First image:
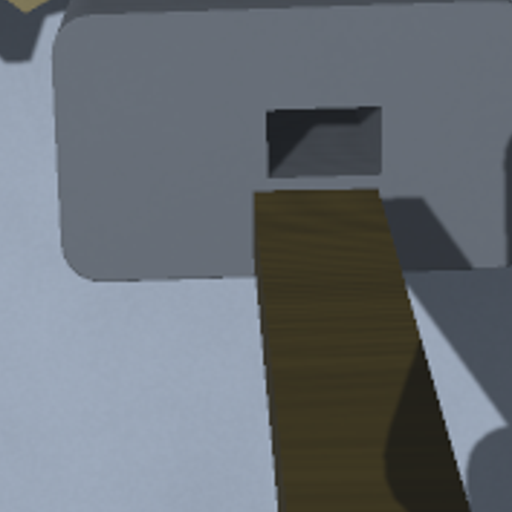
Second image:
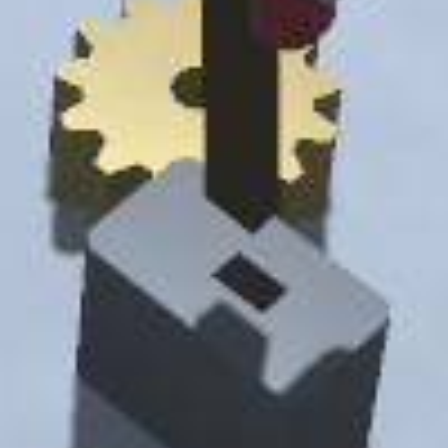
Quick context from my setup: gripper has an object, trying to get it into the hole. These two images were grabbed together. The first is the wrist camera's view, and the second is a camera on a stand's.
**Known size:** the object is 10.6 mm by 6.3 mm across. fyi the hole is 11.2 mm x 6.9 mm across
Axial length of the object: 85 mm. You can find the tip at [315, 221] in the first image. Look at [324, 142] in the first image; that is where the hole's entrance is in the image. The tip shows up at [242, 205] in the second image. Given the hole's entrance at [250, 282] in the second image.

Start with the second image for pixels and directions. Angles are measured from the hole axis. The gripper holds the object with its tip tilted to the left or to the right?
The tip is tilted to the right.
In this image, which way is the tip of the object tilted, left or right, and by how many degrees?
Right, 4.2 degrees
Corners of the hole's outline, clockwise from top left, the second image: [210, 275], [238, 251], [289, 290], [262, 314]
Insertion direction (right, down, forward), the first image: [0.00, -0.17, 0.99]
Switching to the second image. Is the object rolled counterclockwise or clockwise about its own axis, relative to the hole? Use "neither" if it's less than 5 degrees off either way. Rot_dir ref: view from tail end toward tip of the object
neither
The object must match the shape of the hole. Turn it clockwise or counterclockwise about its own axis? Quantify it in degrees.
1.0 degrees counterclockwise
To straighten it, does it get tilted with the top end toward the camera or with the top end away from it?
Top away
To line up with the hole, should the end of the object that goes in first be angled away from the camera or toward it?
toward
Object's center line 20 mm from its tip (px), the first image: [337, 340]
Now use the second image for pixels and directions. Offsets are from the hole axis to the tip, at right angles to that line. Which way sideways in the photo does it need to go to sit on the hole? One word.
right
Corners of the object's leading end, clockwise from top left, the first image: [258, 193], [371, 191], [370, 248], [258, 250]
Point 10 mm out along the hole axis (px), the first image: [334, 172]
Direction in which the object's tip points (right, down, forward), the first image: [-0.01, -0.29, 0.96]
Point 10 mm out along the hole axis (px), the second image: [255, 244]
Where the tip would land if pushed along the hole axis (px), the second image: [232, 279]
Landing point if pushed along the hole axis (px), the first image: [298, 157]
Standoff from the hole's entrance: 19 mm
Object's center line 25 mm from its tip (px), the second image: [241, 116]
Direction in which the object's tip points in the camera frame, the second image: [0.06, 0.64, 0.76]
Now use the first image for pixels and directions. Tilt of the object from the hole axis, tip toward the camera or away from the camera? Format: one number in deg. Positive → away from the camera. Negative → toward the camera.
-6.8
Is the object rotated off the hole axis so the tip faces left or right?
Right
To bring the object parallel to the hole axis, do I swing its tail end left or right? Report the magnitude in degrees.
1.9 degrees right
